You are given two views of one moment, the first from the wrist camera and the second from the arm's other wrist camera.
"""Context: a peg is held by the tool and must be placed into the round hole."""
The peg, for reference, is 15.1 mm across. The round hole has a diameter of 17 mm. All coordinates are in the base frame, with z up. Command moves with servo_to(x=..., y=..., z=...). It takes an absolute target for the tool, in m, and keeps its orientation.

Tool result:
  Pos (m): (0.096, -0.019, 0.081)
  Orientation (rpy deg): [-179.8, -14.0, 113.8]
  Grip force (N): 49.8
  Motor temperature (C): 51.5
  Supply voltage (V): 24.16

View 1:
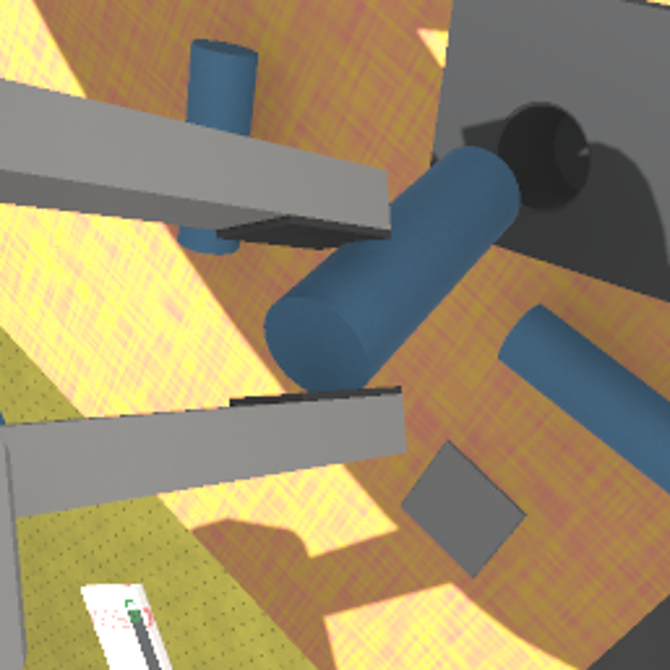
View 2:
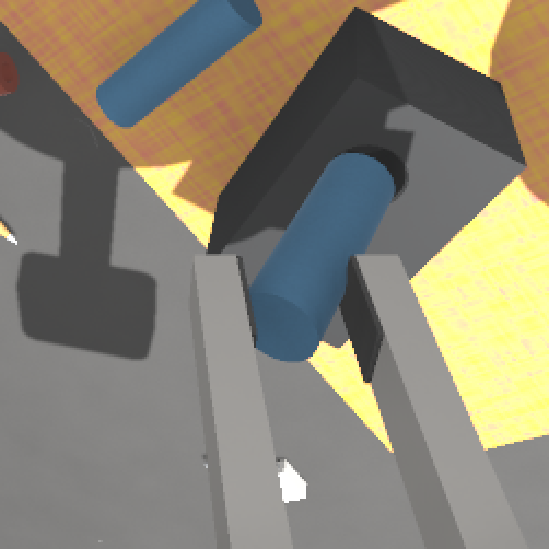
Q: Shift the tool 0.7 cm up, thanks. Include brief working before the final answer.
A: Now at (0.096, -0.019, 0.081)
Move by (0.000, 0.000, 0.007)
x: 0.096 + 0.000 = 0.096
y: -0.019 + 0.000 = -0.019
z: 0.081 + 0.007 = 0.088
Final answer: servo_to(x=0.096, y=-0.019, z=0.088)

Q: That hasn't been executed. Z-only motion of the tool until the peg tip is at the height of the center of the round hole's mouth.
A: servo_to(x=0.096, y=-0.019, z=0.070)
